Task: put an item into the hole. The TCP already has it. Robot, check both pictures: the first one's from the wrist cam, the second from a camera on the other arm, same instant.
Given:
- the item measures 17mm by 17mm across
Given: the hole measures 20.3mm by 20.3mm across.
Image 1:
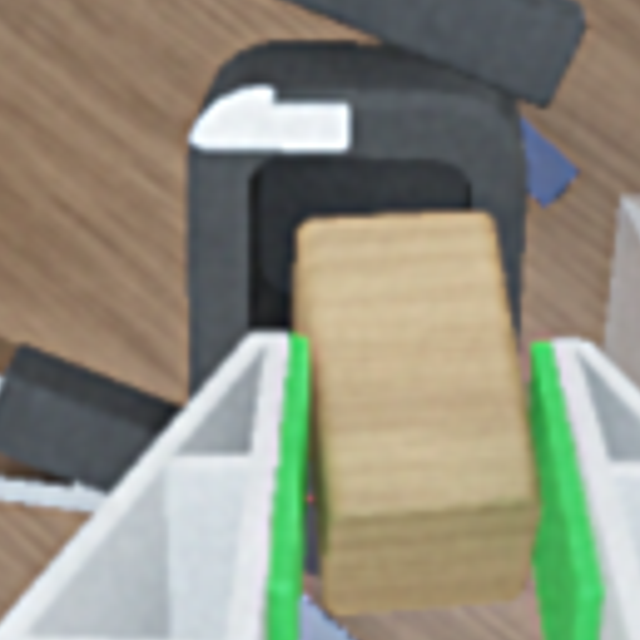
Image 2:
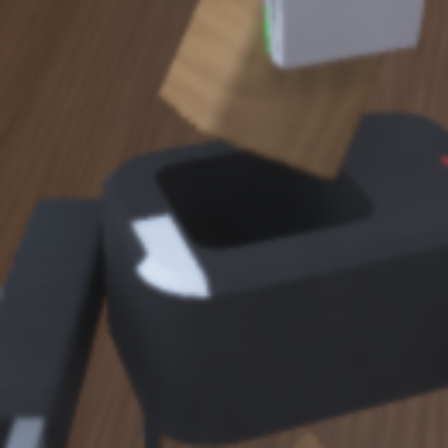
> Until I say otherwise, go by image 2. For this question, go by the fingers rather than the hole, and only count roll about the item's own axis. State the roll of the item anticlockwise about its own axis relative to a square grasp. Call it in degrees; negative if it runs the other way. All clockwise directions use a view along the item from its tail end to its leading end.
-1
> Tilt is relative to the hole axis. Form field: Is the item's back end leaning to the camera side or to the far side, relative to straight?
The back end leans 18° to the far side.
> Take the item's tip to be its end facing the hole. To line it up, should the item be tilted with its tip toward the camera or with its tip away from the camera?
Tilt it 18° with its tip away from the camera.
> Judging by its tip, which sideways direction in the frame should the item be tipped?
Right
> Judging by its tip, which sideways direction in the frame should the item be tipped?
Right
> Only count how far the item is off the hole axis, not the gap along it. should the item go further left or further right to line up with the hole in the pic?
further right
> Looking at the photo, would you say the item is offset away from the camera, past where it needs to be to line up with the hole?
Yes
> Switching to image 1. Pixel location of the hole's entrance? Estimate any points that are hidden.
[358, 261]
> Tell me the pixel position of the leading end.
[390, 274]
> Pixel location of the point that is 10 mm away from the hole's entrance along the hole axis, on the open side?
[354, 305]
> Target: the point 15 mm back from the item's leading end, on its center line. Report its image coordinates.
[410, 413]
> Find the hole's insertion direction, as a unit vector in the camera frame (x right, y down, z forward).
[0.02, -0.45, 0.90]
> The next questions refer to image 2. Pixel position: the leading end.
[243, 138]
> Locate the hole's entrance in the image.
[262, 191]
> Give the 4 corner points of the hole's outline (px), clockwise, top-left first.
[147, 168], [314, 137], [385, 216], [199, 255]
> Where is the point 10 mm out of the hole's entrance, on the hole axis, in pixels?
[260, 105]
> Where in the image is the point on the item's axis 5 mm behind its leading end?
[261, 95]
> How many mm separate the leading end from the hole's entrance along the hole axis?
5.1 mm
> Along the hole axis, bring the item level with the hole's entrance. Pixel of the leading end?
[244, 180]
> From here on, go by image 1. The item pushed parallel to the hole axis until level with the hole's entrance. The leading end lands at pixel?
[391, 252]
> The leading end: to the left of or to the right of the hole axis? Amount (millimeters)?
3.0 mm right
